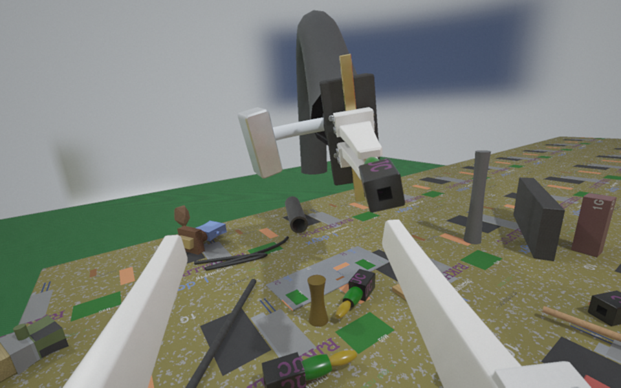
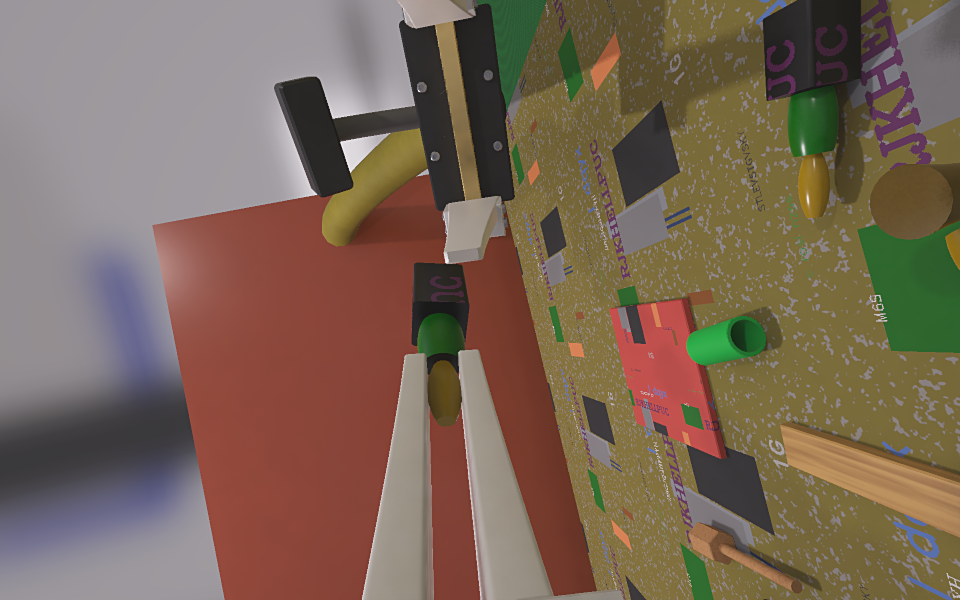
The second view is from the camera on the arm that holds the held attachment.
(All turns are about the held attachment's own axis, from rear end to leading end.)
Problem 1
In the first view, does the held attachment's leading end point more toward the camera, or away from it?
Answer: toward

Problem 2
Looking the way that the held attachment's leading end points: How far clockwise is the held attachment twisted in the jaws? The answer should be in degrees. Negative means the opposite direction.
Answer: 6

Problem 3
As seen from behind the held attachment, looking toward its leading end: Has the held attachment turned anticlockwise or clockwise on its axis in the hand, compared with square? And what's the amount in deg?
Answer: 6 deg clockwise
